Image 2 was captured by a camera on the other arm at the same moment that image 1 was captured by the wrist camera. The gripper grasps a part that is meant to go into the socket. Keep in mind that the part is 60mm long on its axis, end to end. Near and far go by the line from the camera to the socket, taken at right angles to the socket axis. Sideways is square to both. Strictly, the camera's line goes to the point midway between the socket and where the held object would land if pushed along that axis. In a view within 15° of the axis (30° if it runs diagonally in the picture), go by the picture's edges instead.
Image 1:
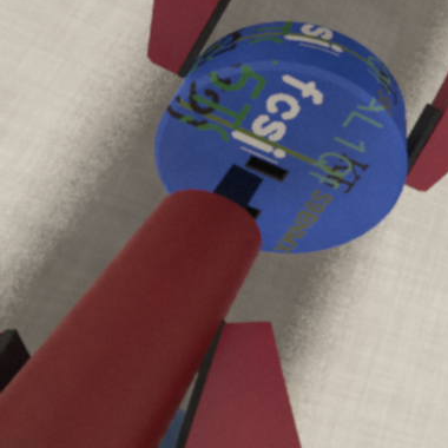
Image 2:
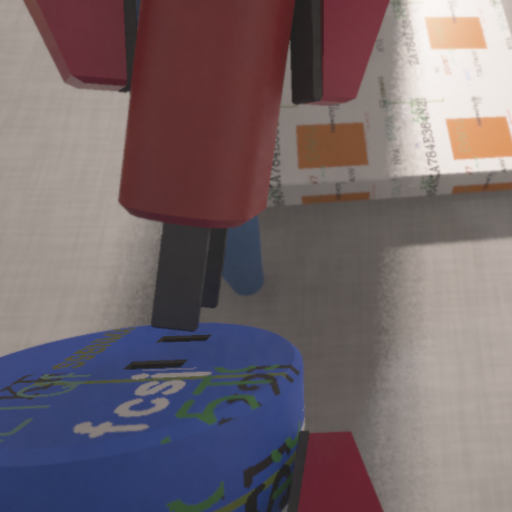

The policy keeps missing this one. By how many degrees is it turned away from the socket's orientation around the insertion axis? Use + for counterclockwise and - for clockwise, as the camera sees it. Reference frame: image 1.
3°
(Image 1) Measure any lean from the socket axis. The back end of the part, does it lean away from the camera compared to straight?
No
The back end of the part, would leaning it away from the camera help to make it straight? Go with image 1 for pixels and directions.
Yes
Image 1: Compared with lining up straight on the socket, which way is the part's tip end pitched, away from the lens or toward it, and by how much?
Away from the lens, 3°
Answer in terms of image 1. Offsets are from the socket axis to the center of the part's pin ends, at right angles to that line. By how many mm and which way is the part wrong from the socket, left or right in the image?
3 mm left
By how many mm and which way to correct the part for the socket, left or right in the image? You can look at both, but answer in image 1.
3 mm right
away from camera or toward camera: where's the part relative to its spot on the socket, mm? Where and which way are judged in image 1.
toward camera, 3 mm
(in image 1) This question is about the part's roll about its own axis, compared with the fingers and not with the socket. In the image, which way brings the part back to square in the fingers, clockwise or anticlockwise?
anticlockwise
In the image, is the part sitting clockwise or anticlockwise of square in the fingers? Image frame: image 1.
clockwise
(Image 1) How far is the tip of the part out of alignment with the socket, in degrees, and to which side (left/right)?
9 degrees, right
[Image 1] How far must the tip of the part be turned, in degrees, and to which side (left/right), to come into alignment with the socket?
9 degrees, left
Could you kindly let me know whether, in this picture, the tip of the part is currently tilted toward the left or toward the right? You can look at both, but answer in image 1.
The tip is tilted toward the right.
